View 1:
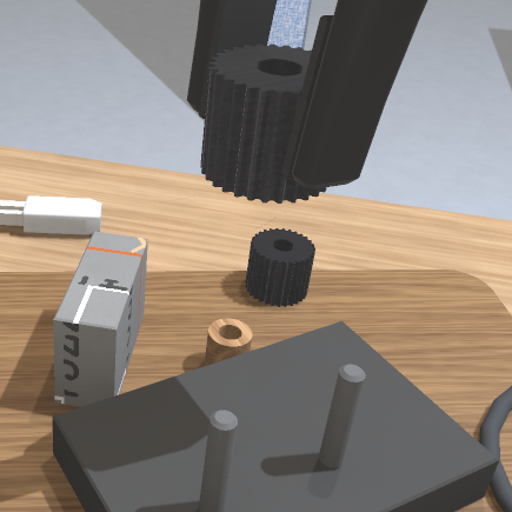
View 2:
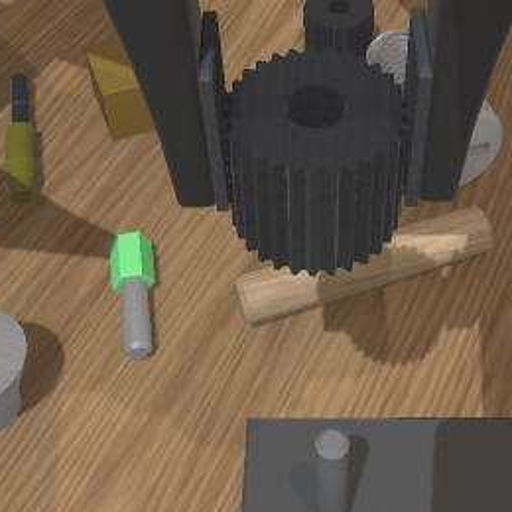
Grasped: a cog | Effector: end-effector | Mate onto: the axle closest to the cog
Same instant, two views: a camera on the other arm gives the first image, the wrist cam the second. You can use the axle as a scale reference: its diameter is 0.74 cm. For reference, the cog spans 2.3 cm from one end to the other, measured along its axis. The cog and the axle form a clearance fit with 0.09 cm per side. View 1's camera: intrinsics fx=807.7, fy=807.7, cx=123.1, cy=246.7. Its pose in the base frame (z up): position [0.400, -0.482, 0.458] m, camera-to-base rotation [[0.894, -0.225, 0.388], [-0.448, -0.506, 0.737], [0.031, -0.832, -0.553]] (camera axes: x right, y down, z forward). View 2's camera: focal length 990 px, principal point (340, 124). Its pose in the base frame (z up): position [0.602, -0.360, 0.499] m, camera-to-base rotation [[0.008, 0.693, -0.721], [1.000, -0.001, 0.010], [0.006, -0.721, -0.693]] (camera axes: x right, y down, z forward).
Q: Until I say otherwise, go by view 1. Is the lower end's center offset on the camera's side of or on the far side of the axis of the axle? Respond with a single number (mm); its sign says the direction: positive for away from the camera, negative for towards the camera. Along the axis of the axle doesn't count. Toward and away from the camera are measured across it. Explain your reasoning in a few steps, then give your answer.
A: View 1: lower end at (265, 171), axle at (224, 416)
View 2: lower end at (315, 209), axle at (332, 440)
Let g be the gap along the axis, d the offset away from view 1's camera, and s the offset to the right in view 1
s ≈ 1.4 mm
In view 1 it looks 51.3 mm out along the axis: 0.71 g + 0.7 d = 51.3
In view 2 it looks 35.7 mm out along the axis: 0.48 g - 0.54 d - 0.69 s = 35.7
Solving: g = 74.2 mm, d = -2.0 mm
Final answer: -2.0

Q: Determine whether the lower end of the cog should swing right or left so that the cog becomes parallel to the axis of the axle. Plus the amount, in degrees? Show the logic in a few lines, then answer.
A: Lower end at (265, 171)
20 mm back along its center line: (278, 80)
If it were straight, that would be at (278, 81)
The difference has a component of 0.5 px left
At about 5.17 px/mm, that's 0.5 / 5.17 = 0.1 mm
Its top leans asin(0.1 / 20) = 0° that way
Final answer: 0°

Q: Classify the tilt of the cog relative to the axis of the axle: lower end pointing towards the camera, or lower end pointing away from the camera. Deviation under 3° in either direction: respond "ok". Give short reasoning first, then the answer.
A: Lower end at (265, 171)
20 mm back along its center line: (278, 80)
If it were straight, that would be at (278, 81)
The difference has a component of 0.5 px away from the camera
At about 1.89 px/mm, that's 0.5 / 1.89 = 0.3 mm
Its top leans asin(0.3 / 20) = 1° that way, so its lower end points towards the camera
Final answer: ok

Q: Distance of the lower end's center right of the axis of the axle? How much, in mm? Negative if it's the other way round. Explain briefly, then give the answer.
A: Lower end at (265, 171), axle at (224, 416)
Gap along the axis ≈ 74.4 mm
Pushed straight on, it lands at (228, 424)
Its miss has a component of 5.6 px right
Scale that way ≈ 3.87 px/mm
Offset = 5.6 / 3.87 = 1.4 mm
Final answer: 1.4
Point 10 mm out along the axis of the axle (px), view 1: (228, 388)
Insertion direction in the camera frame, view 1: [-0.03, 0.83, 0.55]
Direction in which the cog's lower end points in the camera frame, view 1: [-0.03, 0.84, 0.54]
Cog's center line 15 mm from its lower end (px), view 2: (316, 143)
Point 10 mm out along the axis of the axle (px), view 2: (332, 416)
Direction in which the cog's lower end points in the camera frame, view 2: [-0.02, 0.72, 0.70]
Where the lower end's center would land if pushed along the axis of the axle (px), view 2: (319, 439)
